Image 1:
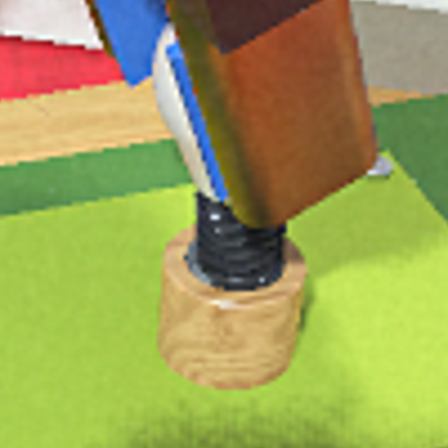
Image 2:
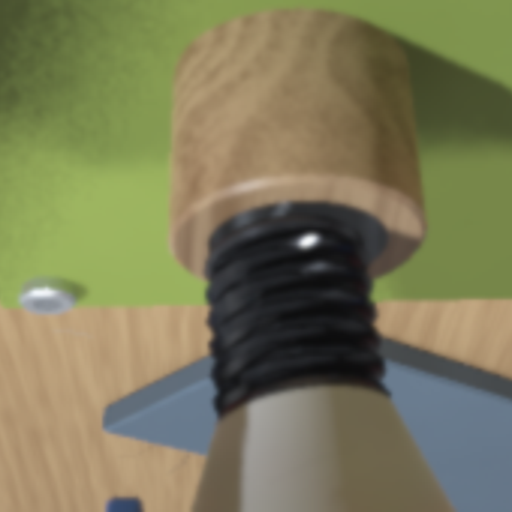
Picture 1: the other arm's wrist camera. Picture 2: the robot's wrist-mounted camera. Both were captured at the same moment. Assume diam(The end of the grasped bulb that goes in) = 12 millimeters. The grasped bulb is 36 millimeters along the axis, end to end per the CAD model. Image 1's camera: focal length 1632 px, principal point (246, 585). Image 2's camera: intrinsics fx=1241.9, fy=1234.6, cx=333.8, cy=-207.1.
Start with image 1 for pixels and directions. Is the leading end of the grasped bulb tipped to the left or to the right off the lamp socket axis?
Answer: right
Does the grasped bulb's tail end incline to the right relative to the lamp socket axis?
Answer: no
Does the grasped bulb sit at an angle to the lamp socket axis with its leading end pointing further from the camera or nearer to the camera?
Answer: nearer
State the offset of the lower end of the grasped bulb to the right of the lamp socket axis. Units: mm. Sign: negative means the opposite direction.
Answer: +0.6
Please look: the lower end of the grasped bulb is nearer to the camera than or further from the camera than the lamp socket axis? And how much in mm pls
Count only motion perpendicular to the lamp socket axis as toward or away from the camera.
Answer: 0.8 mm nearer
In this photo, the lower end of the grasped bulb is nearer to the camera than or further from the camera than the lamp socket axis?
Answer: nearer
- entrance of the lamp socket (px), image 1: (235, 260)
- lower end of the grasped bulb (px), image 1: (239, 260)
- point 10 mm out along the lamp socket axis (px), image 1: (242, 195)
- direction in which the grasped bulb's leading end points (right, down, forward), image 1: [-0.03, 0.71, 0.71]
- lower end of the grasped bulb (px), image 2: (284, 252)
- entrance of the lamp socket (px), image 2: (298, 243)
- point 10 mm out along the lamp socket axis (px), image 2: (304, 387)
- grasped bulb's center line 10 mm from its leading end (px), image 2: (301, 394)
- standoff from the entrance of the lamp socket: 0.6 mm
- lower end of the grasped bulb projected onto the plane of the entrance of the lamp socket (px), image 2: (284, 244)
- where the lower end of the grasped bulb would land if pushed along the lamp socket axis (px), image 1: (239, 264)
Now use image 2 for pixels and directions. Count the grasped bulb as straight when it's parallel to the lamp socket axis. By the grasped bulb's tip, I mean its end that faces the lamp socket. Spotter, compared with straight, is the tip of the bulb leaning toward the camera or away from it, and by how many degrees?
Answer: Away from the camera, 2°
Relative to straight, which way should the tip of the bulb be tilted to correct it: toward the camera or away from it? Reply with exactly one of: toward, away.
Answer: toward
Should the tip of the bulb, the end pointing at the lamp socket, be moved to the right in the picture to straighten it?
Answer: Yes
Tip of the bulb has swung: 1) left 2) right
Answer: 1
